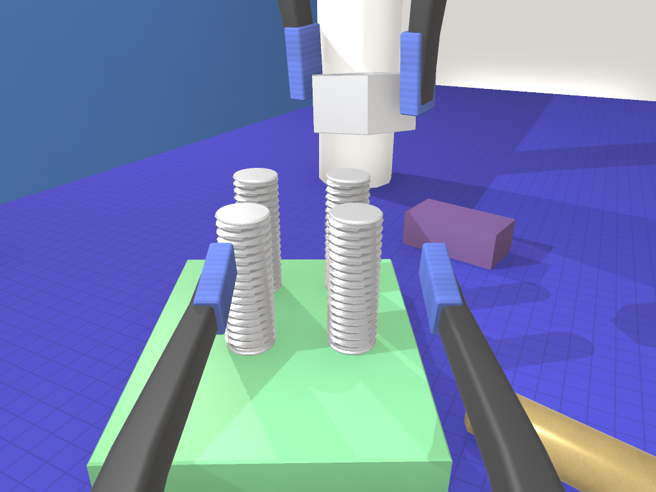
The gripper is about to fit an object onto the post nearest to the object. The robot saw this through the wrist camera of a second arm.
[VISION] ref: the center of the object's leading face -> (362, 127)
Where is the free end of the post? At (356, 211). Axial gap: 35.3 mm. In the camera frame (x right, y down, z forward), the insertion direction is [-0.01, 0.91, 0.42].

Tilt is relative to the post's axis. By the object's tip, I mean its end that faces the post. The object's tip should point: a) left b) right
a
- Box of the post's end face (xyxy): [330, 202, 381, 221]
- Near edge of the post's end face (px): (355, 221)
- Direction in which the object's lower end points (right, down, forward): [0.03, 0.94, 0.33]
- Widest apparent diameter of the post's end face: 51 px
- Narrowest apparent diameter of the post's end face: 18 px
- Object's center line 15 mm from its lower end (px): (362, 88)
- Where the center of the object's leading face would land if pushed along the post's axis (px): (359, 210)
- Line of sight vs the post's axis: 69°

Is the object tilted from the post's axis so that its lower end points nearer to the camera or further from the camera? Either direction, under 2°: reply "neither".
Nearer
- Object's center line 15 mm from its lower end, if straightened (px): (363, 88)
